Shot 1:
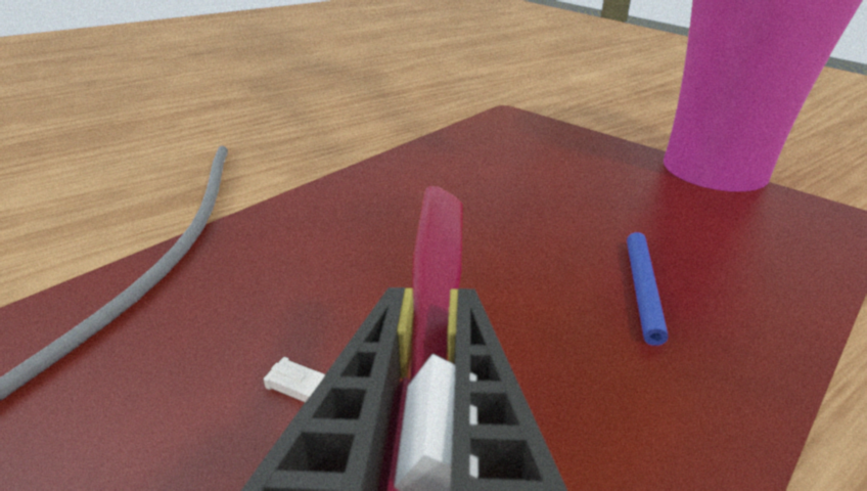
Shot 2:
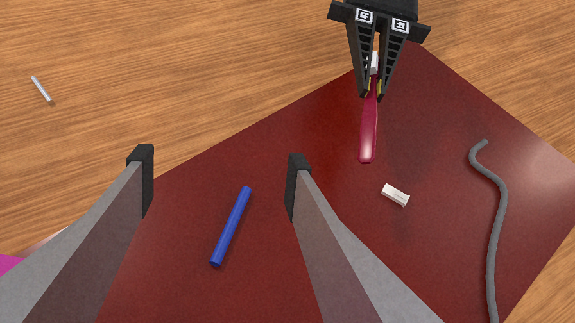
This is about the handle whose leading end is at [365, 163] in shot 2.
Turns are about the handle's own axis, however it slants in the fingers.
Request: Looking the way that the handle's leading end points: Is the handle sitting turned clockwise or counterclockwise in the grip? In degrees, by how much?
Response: 31 degrees clockwise
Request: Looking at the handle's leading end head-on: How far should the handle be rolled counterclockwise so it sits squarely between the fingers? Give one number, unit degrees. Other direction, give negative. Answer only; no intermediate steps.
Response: -31
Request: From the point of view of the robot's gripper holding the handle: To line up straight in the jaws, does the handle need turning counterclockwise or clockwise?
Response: Counterclockwise
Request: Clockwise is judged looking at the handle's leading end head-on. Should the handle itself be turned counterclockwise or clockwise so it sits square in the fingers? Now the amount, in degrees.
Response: 31 degrees clockwise
